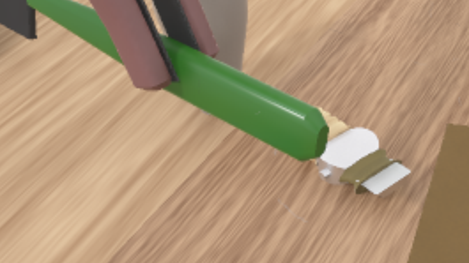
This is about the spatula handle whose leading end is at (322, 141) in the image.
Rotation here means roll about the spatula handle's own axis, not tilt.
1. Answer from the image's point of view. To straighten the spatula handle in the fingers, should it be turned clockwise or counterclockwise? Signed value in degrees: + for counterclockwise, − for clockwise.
13.0
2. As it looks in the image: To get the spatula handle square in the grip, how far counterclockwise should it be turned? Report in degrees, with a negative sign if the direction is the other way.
13.0
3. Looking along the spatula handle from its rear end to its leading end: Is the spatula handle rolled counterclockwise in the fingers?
yes
